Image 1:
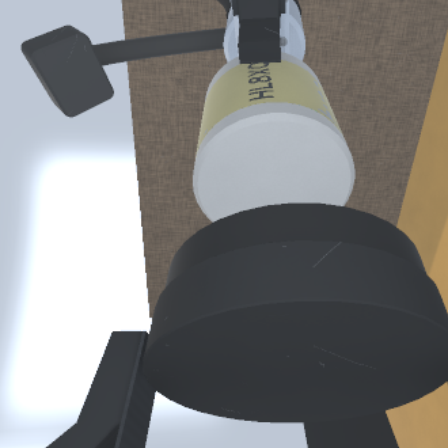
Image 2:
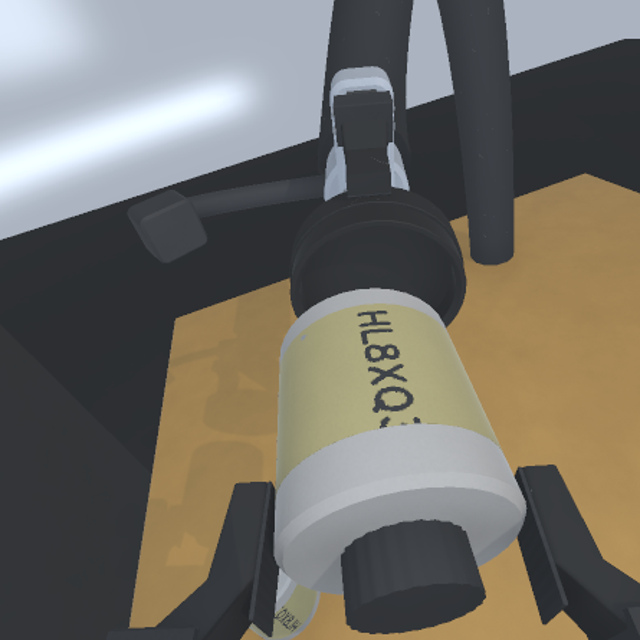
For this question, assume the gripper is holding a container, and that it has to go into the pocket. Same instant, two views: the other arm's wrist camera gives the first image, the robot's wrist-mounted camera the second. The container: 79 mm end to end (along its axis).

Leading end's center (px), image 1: (275, 188)

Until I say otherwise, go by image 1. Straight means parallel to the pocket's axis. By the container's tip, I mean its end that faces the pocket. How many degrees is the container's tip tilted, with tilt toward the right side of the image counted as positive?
4°

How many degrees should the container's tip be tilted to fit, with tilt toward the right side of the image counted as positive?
-4°
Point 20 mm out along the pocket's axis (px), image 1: (291, 234)
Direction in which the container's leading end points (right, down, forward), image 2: [-0.13, -0.61, 0.78]

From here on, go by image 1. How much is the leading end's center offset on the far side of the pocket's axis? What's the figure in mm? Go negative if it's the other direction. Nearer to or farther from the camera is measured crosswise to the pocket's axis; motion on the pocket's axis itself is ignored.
-7.2
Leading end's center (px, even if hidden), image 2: (364, 353)

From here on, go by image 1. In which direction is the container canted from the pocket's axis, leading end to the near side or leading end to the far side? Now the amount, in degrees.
6° to the near side

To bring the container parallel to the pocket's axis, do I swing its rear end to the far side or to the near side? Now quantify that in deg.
6° to the near side
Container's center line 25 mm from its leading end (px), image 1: (270, 151)
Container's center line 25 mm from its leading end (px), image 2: (375, 408)
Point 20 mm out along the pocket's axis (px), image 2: (381, 330)
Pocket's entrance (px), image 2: (378, 298)
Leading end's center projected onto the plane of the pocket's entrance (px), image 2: (361, 290)
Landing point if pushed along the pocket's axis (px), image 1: (277, 273)
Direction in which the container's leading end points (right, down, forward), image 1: [0.07, 0.57, -0.82]
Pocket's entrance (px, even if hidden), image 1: (294, 285)

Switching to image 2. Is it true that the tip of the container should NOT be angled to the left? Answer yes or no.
yes
